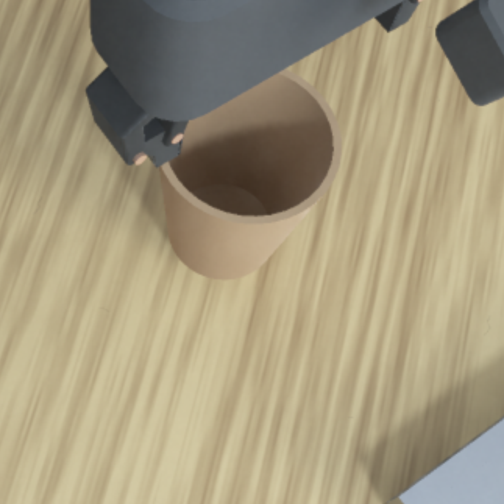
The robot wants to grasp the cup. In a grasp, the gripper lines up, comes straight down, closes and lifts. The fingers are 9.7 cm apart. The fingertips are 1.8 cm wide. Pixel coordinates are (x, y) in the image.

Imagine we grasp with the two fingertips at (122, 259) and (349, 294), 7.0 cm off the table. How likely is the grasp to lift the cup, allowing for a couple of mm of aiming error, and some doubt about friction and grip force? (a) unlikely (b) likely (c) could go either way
a
